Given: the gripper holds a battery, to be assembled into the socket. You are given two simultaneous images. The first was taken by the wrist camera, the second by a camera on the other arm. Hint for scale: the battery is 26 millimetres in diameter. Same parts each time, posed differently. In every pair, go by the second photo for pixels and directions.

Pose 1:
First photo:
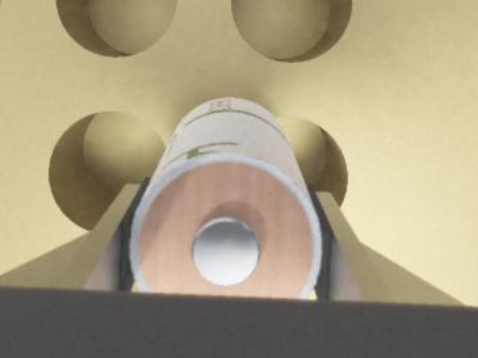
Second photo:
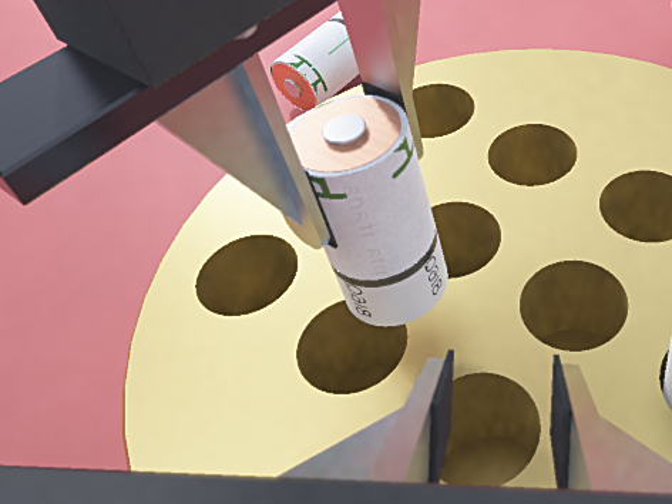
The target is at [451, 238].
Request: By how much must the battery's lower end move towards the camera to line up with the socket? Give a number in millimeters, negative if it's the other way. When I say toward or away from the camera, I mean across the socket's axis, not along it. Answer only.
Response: -23.2

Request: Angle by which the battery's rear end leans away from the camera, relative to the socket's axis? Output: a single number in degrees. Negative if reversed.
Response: 3
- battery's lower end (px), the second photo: [396, 283]
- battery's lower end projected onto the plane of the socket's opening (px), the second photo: [406, 318]
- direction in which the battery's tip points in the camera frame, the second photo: [0.11, 0.73, 0.67]

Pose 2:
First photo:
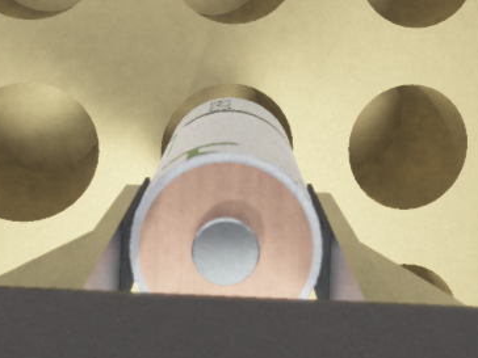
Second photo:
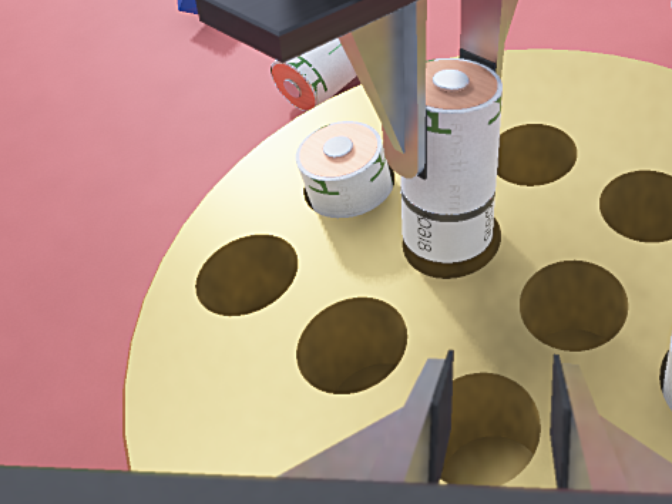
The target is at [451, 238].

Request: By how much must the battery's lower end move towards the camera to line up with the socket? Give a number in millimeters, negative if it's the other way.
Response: 0.9

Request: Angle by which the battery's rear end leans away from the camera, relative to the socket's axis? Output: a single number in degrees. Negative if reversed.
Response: 6
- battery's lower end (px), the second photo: [447, 231]
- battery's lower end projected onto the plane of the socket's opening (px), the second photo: [448, 236]
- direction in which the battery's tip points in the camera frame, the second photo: [-0.07, 0.79, 0.61]
